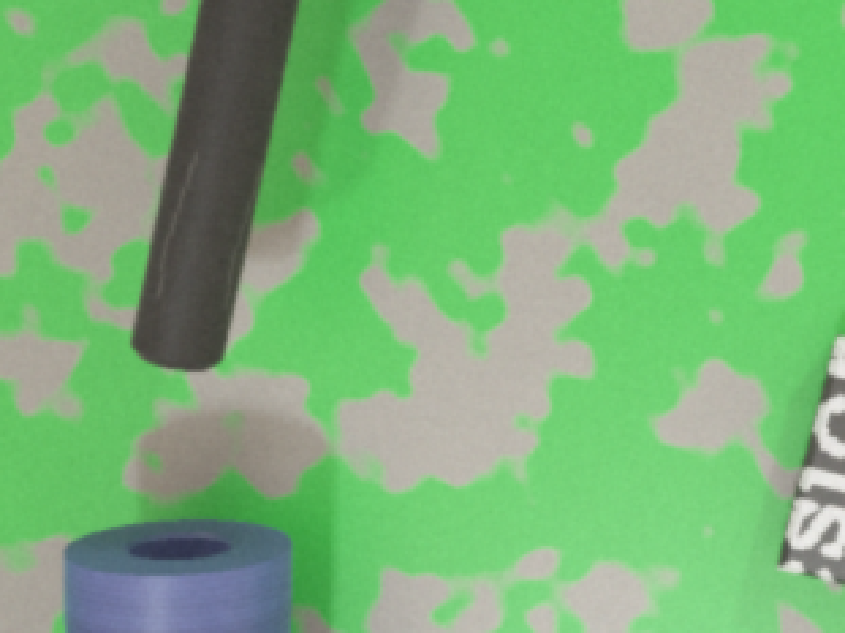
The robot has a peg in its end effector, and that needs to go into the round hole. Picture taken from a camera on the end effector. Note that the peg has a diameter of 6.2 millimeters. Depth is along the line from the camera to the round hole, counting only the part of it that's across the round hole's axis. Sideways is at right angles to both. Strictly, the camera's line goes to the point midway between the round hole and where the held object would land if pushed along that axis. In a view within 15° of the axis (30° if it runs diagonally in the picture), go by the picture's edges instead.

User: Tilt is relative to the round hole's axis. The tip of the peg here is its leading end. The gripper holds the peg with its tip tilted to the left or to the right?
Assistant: The tip is tilted to the left.

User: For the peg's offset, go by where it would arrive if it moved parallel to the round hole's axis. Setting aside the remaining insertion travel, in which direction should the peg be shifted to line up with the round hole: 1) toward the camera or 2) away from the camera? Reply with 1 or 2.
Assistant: 2

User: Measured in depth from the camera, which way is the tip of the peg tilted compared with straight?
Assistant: Away from the camera

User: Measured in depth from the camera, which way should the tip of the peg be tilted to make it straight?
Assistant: Toward the camera

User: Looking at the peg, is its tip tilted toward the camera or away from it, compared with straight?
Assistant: away
